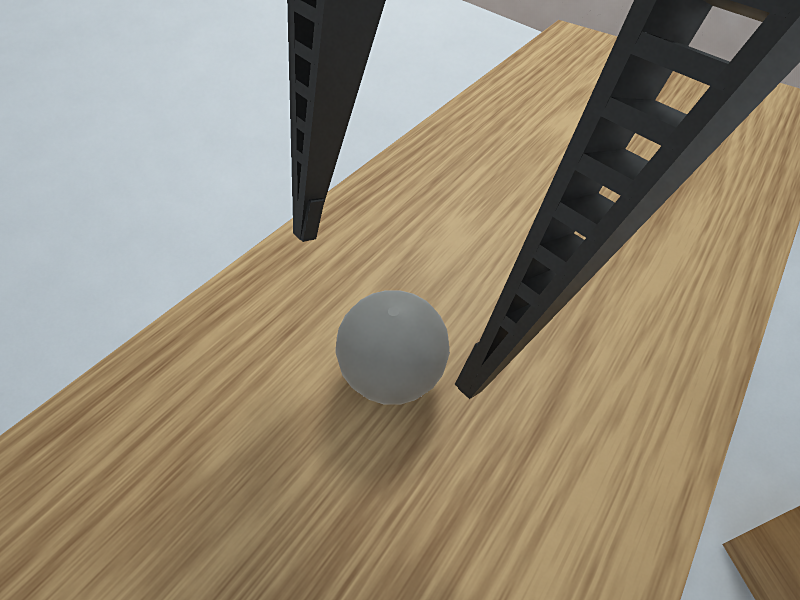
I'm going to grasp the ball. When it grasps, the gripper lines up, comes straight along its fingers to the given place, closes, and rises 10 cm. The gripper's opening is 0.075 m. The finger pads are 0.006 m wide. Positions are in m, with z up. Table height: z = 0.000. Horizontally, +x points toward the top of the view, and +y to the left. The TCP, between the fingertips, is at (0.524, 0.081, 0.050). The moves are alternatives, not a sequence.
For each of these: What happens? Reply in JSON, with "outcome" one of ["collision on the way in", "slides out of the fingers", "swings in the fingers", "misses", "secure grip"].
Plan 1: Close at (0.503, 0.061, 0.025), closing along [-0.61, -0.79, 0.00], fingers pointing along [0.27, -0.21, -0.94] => {"outcome": "collision on the way in"}
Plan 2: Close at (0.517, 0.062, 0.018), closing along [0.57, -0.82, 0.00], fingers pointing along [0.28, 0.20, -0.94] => {"outcome": "slides out of the fingers"}
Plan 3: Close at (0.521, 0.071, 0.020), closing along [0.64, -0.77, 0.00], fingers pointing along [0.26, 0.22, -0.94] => {"outcome": "secure grip"}
